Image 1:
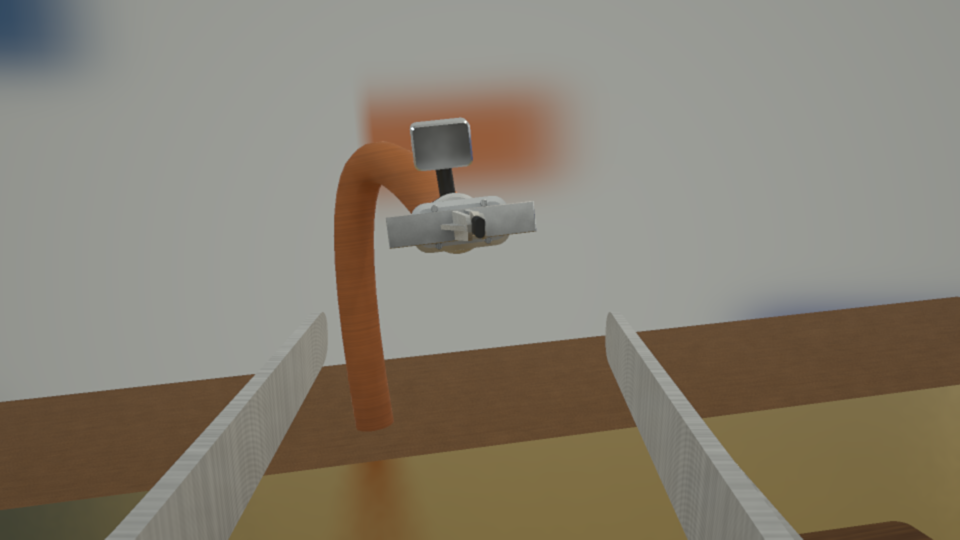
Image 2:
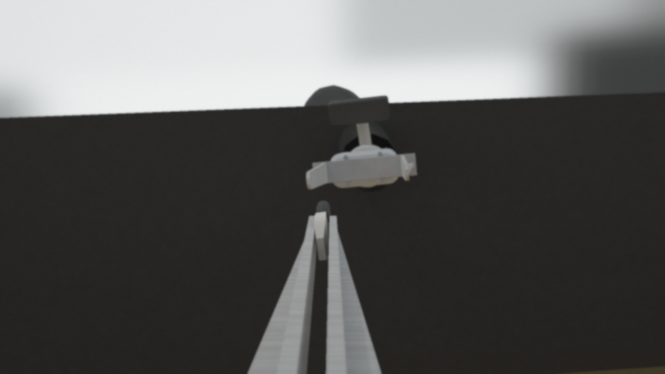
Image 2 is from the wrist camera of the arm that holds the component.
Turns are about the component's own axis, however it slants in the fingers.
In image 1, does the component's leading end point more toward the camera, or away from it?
toward
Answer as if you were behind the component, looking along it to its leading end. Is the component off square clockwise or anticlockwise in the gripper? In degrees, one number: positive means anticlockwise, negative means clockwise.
+7
